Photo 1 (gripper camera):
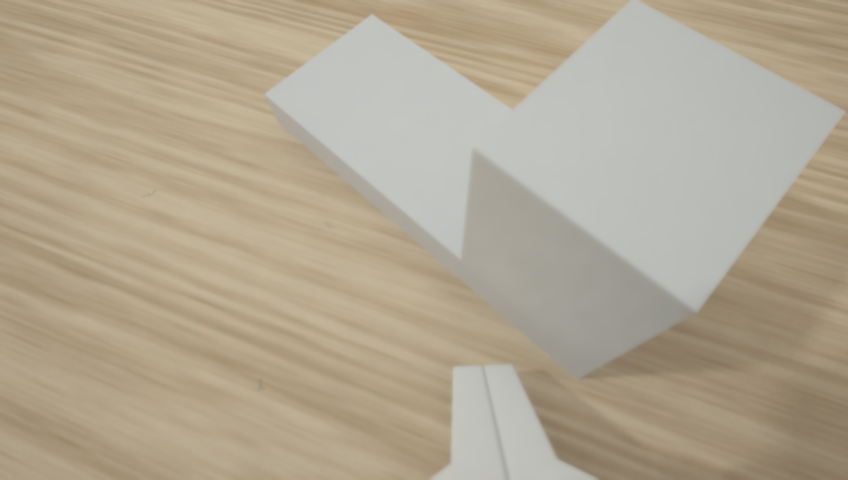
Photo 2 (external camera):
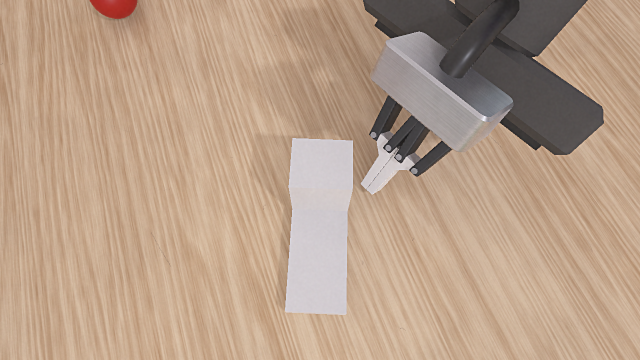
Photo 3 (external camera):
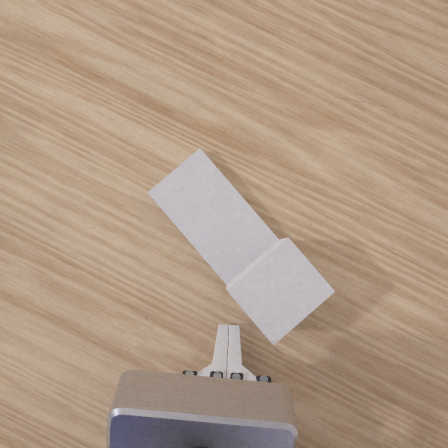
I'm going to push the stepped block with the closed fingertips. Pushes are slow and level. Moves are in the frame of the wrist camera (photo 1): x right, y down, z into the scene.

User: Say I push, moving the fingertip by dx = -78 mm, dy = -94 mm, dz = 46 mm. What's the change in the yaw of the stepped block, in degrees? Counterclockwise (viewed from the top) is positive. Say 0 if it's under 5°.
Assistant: 0
